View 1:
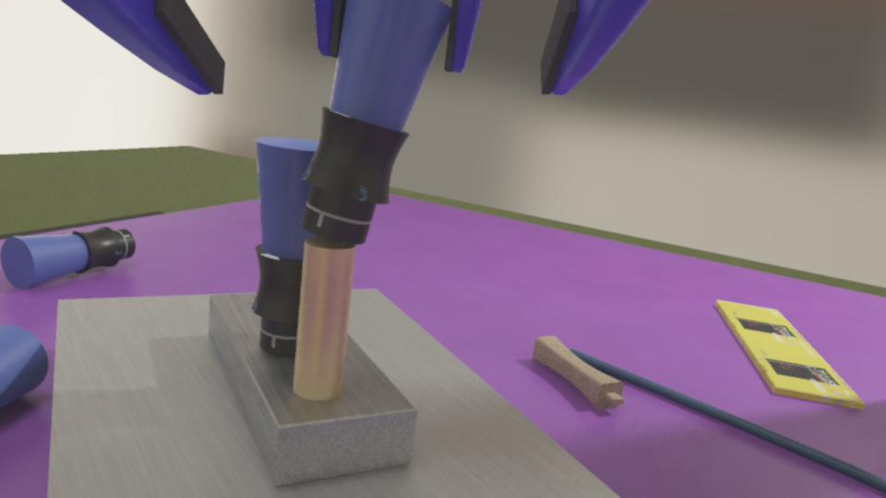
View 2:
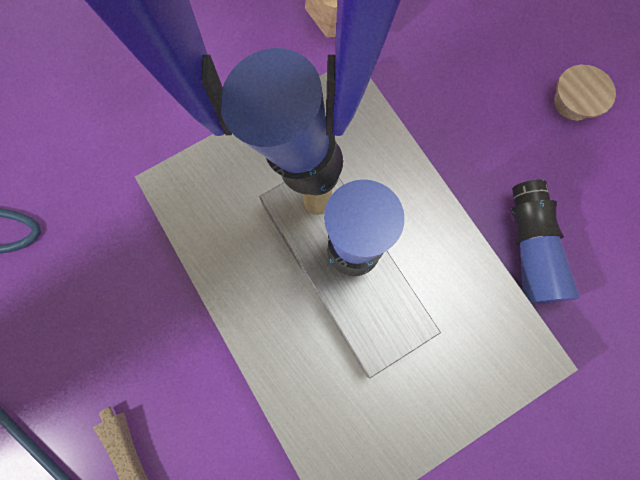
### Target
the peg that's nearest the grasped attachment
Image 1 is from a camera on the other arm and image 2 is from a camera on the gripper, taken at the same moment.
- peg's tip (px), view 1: [330, 242]
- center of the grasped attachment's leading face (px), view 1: [333, 233]
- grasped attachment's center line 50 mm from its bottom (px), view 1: [379, 75]
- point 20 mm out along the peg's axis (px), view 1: [336, 177]
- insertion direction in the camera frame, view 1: [-0.12, 0.96, 0.24]
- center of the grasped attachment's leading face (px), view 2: [317, 173]
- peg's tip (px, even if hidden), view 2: [316, 167]
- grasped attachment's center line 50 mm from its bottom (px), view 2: [289, 128]
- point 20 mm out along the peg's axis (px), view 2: [316, 149]
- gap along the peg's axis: 2 mm
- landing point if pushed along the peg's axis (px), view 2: [317, 175]
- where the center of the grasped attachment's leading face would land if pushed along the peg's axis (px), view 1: [332, 240]
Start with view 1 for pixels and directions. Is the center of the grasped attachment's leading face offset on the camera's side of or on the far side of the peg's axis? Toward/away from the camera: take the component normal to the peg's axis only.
far side
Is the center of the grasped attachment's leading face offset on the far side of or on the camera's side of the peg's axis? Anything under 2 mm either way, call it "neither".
far side
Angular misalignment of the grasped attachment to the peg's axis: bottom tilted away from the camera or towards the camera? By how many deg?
towards, 1°
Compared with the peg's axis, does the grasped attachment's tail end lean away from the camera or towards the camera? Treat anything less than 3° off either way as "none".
none
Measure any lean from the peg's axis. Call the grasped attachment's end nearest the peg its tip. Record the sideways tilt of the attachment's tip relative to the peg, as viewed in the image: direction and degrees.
Left, 11°
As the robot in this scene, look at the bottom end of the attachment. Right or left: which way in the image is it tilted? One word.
left
